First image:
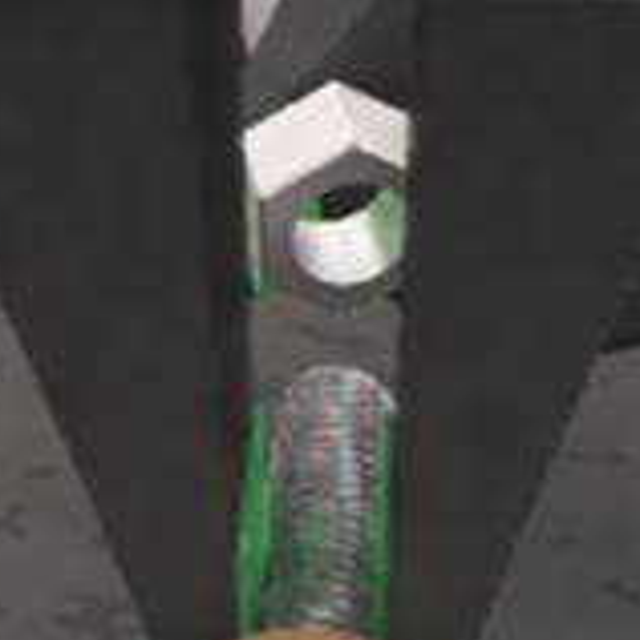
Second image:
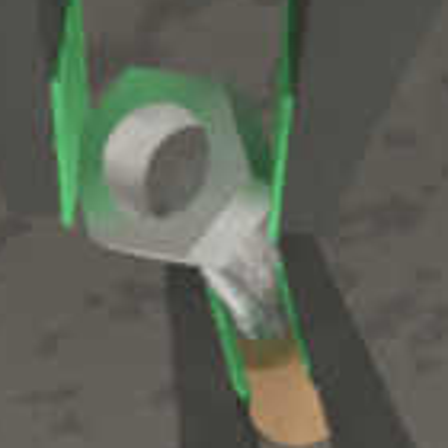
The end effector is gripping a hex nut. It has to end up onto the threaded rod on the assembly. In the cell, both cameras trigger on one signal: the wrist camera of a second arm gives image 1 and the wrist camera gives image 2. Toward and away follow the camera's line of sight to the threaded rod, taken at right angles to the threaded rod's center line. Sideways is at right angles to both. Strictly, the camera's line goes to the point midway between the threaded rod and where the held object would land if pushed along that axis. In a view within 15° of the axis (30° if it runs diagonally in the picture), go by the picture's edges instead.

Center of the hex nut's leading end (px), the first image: (351, 234)
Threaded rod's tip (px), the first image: (337, 415)
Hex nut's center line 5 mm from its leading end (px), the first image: (336, 190)
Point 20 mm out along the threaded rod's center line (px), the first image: (350, 270)
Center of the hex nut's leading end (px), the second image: (194, 178)
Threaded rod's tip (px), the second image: (208, 189)
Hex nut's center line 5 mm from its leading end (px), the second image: (166, 166)
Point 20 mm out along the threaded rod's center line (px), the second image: (157, 72)
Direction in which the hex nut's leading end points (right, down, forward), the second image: [0.34, 0.10, 0.93]
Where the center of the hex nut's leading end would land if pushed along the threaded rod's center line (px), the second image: (226, 249)
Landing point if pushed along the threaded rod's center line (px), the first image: (342, 335)
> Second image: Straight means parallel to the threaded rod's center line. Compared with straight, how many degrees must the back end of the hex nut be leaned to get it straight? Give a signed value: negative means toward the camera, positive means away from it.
+8.4°
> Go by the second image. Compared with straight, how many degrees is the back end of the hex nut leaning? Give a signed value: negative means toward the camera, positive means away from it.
-8.4°
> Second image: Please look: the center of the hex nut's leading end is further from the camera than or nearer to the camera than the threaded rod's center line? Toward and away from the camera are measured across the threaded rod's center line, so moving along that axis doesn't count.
Nearer
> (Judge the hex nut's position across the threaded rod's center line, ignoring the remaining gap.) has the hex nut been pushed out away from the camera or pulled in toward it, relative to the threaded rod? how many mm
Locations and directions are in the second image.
pulled in toward the camera, 5.9 mm
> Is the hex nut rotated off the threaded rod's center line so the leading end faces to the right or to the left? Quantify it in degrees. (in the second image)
Right, 16.8°
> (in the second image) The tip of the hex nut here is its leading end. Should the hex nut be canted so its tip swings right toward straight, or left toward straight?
Left
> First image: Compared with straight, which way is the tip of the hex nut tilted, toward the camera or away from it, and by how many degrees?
Away from the camera, 9.8°
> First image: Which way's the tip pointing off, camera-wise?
Away from the camera.
